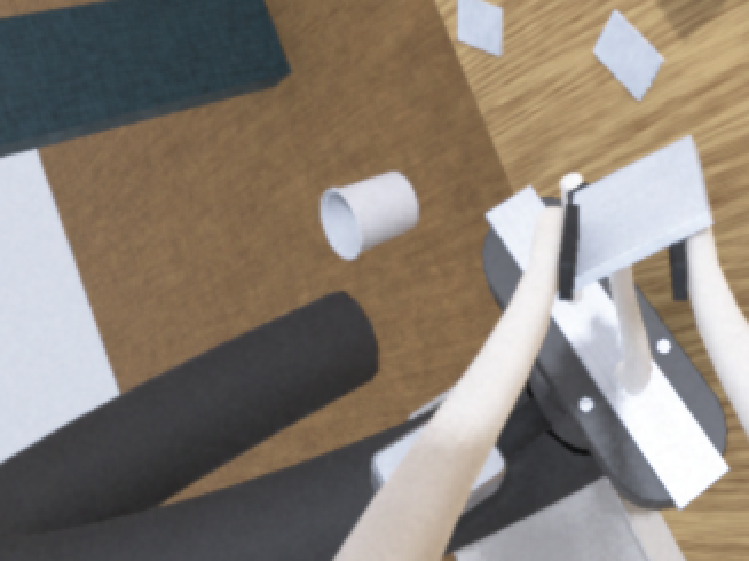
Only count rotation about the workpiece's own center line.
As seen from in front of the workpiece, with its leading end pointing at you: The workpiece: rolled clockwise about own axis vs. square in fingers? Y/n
yes
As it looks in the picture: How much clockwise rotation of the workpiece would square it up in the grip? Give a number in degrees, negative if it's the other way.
28
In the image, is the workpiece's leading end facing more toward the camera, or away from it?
away
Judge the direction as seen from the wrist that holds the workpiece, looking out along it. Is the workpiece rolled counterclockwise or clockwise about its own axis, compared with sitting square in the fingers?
counterclockwise
